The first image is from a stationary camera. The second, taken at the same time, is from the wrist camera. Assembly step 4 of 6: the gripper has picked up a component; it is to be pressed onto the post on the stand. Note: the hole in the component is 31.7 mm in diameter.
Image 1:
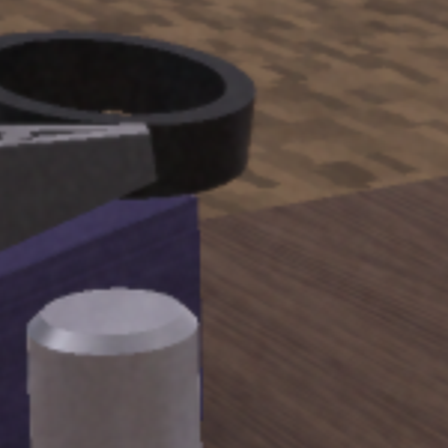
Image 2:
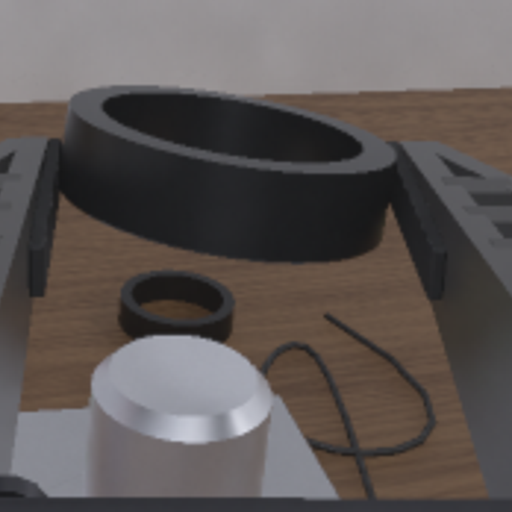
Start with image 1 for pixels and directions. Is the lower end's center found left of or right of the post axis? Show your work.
Lower end at (97, 147), post at (112, 311)
Gap along the axis ≈ 23.2 mm
Pushed straight on, it lands at (102, 317)
Its miss has a component of 9.6 px left
Scale that way ≈ 7.58 px/mm
Offset = 9.6 / 7.58 = 1.3 mm
Answer: left
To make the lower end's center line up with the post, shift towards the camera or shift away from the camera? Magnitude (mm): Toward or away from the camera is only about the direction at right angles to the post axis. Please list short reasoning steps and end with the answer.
Image 1: lower end at (97, 147), post at (112, 311)
Image 2: lower end at (218, 204), post at (183, 373)
Let g be the gap along the axis, d the offset away from image 1's camera, and s the offset to the right in image 1
s ≈ -1.3 mm
In image 1 it looks 21.2 mm out along the axis: 0.95 g + 0.32 d = 21.2
In image 2 it looks 2.4 mm across the axis (right is positive): -1.0 d + 0.03 s = 2.4
Solving: g = 23.1 mm, d = -2.4 mm
Answer: away, 2.4 mm
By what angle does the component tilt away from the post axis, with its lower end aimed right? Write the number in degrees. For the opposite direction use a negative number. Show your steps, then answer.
Lower end at (97, 147)
10 mm back along its center line: (104, 74)
If it were straight, that would be at (95, 72)
The difference has a component of 9.1 px right
At about 7.75 px/mm, that's 9.1 / 7.75 = 1.2 mm
Its top leans asin(1.2 / 10) = 7° that way, so its lower end points left
Answer: -7
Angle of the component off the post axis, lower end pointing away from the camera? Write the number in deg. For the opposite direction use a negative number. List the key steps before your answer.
Lower end at (97, 147)
10 mm back along its center line: (104, 74)
If it were straight, that would be at (95, 72)
The difference has a component of 1.1 px towards the camera
At about 1.87 px/mm, that's 1.1 / 1.87 = 0.6 mm
Its top leans asin(0.6 / 10) = 3° that way, so its lower end points away from the camera
Answer: 3
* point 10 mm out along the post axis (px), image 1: (110, 238)
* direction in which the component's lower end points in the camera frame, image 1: [-0.11, 0.96, 0.24]
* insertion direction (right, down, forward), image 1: [0.02, 0.98, 0.19]
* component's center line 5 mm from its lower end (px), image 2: (225, 164)
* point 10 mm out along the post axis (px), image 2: (190, 298)
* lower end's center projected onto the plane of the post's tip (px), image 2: (201, 381)
